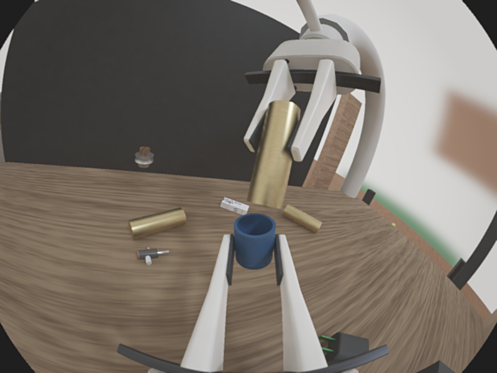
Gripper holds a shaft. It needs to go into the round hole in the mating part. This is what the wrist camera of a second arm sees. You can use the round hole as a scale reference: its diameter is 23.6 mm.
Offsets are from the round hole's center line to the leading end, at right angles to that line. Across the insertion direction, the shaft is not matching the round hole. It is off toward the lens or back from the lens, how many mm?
Back from the lens, 3.6 mm.
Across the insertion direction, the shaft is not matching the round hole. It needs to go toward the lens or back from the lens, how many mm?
Toward the lens, 3.6 mm.
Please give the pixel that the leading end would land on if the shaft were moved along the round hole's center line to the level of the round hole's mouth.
(263, 221)
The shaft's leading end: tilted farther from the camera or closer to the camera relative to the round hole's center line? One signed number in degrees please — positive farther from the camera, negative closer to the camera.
-26
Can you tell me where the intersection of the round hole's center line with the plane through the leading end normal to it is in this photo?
(255, 207)
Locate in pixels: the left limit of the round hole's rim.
(237, 223)
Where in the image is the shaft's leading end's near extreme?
(266, 205)
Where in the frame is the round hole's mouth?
(254, 224)
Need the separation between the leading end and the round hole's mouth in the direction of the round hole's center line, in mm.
12.9 mm
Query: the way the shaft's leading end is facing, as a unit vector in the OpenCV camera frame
[-0.22, 0.97, -0.05]
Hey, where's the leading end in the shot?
(264, 204)
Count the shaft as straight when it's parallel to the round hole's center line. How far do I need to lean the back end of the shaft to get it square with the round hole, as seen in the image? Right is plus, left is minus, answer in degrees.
-11°
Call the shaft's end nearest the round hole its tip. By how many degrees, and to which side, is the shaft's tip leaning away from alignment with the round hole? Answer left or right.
11 degrees, left
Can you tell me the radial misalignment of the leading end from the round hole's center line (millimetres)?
6.5 mm
